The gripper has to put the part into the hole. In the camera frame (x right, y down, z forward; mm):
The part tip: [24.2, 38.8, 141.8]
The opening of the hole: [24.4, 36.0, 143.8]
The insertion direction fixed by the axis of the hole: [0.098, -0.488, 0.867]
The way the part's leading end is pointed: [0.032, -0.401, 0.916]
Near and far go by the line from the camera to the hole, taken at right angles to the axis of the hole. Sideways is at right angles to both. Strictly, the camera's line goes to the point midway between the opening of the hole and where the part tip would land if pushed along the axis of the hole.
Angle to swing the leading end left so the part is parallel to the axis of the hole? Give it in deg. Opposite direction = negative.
-4.5
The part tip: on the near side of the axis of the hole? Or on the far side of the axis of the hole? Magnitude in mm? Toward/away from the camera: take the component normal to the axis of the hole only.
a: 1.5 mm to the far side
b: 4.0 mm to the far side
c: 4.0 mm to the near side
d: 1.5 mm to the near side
a
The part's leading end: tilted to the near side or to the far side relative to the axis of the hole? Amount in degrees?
Far side, 5.2°
